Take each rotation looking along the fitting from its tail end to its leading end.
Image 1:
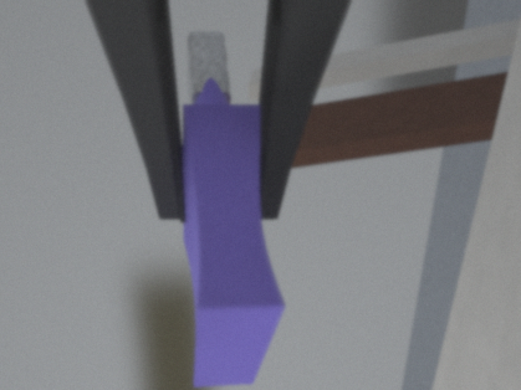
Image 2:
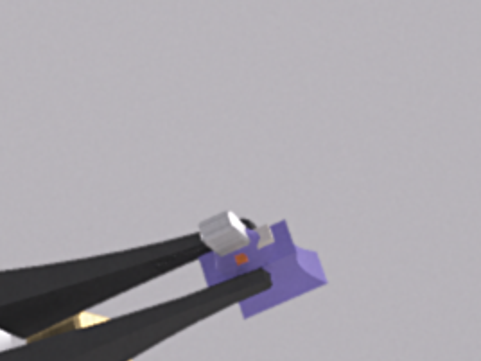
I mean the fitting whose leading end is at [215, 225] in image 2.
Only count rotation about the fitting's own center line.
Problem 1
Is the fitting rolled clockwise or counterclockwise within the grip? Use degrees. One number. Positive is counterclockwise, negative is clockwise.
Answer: -4
